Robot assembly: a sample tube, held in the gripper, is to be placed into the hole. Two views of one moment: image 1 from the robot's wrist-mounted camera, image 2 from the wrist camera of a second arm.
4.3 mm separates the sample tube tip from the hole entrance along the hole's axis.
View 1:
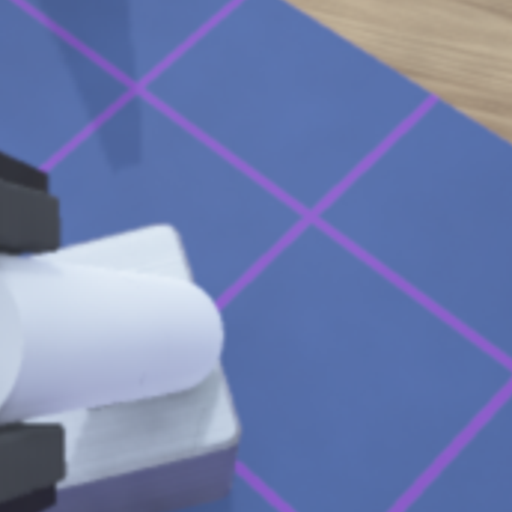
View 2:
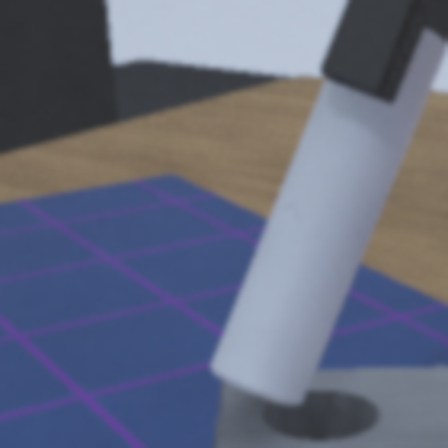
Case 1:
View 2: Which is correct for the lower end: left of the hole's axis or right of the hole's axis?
Left
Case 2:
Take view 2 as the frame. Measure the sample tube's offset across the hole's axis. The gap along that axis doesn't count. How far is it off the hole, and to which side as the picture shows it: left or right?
12.8 mm to the left
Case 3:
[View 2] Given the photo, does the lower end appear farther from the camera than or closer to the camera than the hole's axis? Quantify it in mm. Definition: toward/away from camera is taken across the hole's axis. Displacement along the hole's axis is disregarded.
Farther, 3.3 mm
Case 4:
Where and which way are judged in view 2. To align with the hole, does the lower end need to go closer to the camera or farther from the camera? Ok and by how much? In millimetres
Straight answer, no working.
Closer, 3.3 mm
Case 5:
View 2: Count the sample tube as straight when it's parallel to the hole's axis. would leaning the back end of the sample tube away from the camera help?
no
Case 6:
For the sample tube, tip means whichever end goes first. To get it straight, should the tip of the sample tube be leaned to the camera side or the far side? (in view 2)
Lean it 18° to the far side.
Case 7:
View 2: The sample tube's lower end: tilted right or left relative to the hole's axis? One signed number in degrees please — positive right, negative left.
-24
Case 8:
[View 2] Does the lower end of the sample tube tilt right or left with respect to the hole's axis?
Left
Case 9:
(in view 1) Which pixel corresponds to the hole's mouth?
(91, 347)
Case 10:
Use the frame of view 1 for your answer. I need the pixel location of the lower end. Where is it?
(168, 335)
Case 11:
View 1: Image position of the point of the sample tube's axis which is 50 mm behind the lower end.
(36, 337)
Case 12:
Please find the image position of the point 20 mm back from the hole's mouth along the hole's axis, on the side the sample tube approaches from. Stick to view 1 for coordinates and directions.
(80, 296)
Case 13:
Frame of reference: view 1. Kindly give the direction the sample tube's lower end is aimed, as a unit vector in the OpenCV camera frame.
[0.45, 0.03, 0.89]
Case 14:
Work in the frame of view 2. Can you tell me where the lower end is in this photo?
(254, 388)
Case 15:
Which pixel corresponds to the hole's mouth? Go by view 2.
(321, 414)
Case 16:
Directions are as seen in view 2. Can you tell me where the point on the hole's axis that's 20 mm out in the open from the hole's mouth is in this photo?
(320, 317)
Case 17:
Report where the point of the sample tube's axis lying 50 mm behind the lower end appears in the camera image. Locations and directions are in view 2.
(354, 143)
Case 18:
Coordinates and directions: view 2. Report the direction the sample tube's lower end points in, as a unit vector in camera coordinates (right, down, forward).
[-0.38, 0.91, 0.15]
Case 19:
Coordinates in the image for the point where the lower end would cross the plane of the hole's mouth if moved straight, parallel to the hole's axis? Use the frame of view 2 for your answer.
(255, 408)
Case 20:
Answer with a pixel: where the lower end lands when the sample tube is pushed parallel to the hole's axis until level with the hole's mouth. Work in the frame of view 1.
(168, 345)
